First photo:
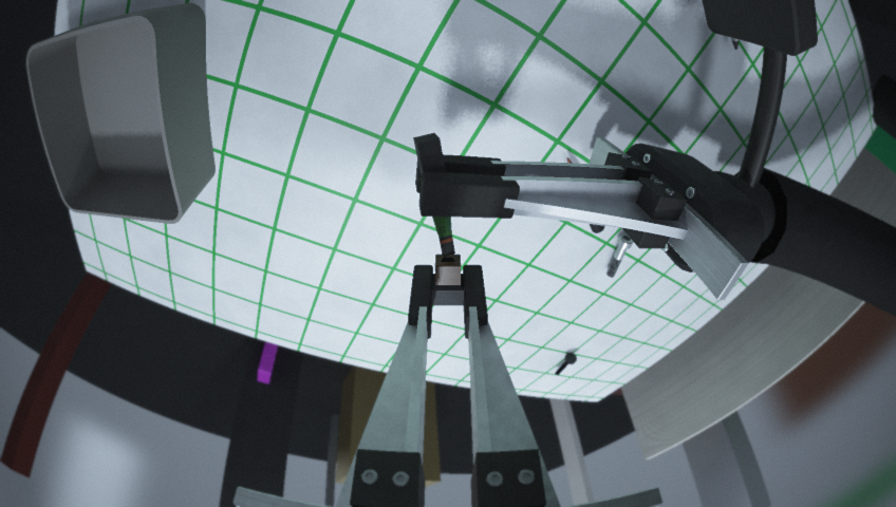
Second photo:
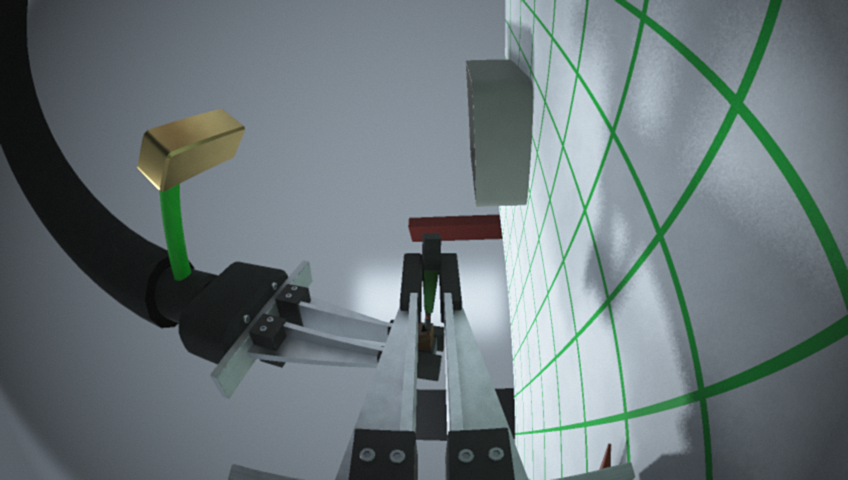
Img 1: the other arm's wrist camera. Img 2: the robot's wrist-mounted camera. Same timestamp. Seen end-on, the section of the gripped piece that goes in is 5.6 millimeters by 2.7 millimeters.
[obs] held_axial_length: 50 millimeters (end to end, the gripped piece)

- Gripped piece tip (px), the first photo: [448, 253]
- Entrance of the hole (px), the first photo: [447, 259]
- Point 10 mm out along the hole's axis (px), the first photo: [447, 240]
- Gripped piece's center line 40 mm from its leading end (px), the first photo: [431, 163]
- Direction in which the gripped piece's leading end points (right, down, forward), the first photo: [0.15, 0.79, 0.59]
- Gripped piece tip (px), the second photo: [427, 326]
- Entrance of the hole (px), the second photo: [424, 328]
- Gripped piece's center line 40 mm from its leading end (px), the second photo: [431, 255]
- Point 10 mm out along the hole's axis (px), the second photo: [423, 314]
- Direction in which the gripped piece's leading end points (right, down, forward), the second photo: [-0.04, 0.94, 0.33]
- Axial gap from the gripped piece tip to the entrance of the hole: 2 mm
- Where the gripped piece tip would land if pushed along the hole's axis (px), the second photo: [427, 329]
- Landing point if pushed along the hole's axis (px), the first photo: [448, 257]
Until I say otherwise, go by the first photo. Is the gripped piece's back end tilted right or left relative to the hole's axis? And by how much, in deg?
Left, 9°
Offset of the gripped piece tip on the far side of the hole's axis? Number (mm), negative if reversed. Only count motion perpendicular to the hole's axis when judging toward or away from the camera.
2
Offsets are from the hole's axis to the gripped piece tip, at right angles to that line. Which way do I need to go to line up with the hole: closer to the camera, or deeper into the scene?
Closer to the camera.
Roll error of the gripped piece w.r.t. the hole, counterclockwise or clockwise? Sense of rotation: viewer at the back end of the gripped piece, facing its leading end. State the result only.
Counterclockwise
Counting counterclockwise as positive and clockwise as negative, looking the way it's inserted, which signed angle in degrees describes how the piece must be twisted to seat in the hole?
-16°
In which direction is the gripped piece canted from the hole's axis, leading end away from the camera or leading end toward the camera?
Toward
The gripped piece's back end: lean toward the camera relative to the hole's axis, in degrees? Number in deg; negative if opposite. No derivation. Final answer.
-3
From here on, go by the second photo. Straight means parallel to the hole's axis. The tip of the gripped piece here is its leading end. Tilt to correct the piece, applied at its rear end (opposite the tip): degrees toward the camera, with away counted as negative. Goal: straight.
8°
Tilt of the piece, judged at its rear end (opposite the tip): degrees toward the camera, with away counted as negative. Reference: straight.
-8°
